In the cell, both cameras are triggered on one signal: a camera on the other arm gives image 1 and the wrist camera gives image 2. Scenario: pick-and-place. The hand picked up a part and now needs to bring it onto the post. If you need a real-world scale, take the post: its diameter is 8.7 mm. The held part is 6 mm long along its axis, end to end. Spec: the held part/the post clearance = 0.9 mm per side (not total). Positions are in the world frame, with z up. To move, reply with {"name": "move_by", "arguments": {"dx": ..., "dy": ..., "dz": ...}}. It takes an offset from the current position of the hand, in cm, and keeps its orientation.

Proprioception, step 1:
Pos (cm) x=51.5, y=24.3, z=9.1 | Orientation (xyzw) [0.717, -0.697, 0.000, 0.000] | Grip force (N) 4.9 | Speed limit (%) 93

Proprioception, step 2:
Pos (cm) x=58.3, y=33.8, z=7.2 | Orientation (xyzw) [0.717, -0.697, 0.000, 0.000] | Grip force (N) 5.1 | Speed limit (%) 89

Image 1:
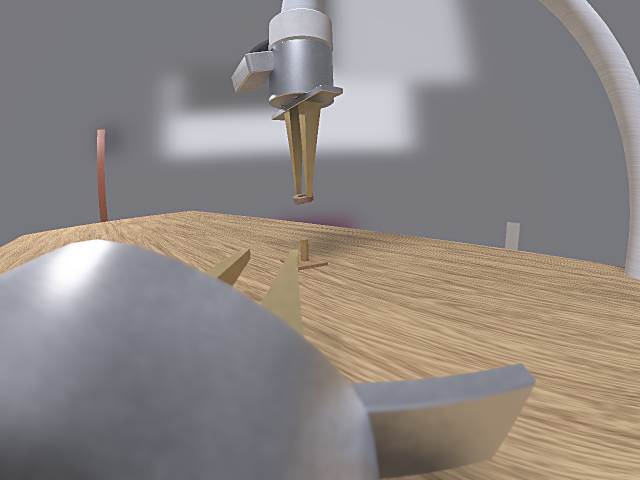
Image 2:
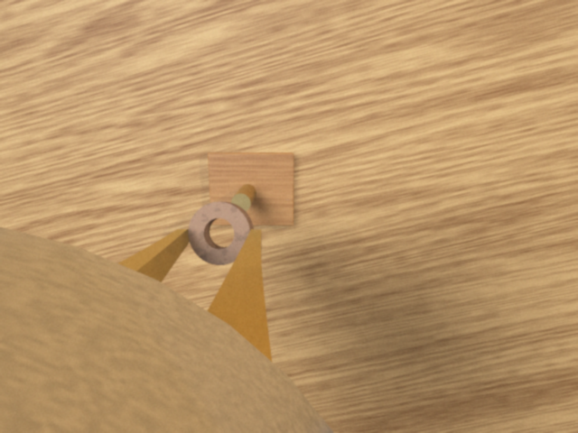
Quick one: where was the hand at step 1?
x=51.5, y=24.3, z=9.1
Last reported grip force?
5.1 N
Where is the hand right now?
x=58.3, y=33.8, z=7.2
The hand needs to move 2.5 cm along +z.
{"name": "move_by", "arguments": {"dx": 0.0, "dy": 0.0, "dz": 2.5}}
